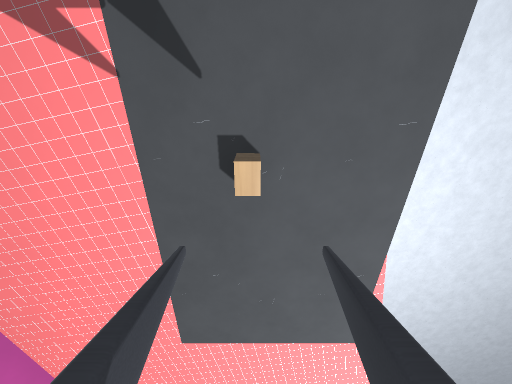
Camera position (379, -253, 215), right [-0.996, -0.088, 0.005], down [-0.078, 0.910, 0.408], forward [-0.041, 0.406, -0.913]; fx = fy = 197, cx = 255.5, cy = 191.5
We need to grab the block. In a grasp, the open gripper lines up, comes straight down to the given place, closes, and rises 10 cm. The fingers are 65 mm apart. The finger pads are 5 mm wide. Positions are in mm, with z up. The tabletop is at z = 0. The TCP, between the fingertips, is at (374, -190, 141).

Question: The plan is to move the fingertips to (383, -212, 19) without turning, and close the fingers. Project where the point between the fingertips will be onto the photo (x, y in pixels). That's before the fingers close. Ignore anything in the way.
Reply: (247, 148)

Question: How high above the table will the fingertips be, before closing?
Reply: 19 mm

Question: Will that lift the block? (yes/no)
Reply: no

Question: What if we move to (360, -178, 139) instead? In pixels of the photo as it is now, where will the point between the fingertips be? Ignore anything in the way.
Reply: (279, 266)

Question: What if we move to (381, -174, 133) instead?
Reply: (239, 261)

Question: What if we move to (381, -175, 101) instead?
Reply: (241, 226)

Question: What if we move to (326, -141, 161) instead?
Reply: (342, 360)
